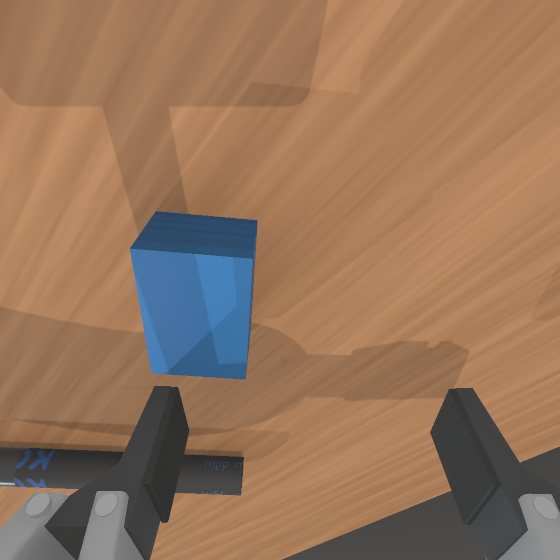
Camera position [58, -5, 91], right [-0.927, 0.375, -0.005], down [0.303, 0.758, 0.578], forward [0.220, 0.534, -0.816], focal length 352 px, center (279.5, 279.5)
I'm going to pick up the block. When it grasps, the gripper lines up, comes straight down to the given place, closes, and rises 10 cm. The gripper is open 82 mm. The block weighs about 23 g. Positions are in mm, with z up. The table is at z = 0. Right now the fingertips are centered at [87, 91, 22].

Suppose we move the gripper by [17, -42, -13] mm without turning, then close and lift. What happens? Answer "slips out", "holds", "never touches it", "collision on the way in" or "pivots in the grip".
holds
